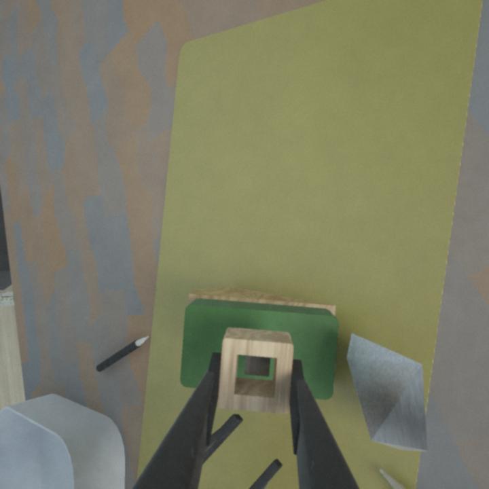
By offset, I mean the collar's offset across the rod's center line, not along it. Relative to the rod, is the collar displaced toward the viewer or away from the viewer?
Toward the viewer
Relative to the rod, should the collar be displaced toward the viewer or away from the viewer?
Away from the viewer
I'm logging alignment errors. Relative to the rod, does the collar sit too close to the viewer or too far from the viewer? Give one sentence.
It sits too close to the viewer.
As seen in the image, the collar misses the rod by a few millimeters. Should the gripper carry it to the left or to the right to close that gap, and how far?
To the right, 0.8 mm
